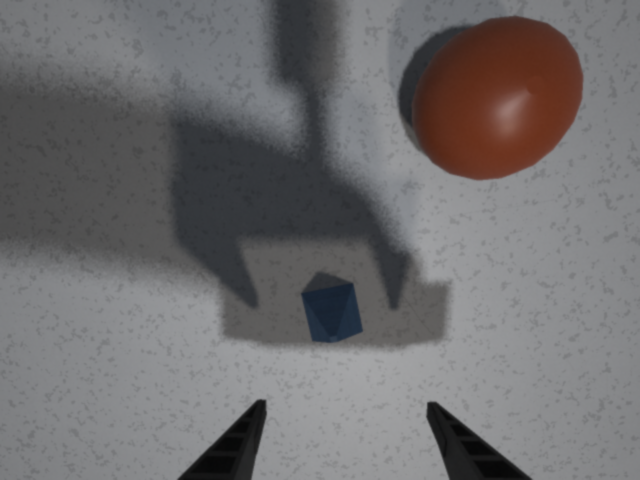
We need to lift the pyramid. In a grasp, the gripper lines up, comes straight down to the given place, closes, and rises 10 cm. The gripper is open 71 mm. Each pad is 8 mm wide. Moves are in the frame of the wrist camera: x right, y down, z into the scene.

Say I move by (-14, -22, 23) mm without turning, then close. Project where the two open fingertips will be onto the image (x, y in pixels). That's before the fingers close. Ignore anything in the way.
(247, 341) and (384, 343)

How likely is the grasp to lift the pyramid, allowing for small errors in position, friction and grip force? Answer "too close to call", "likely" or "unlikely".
too close to call
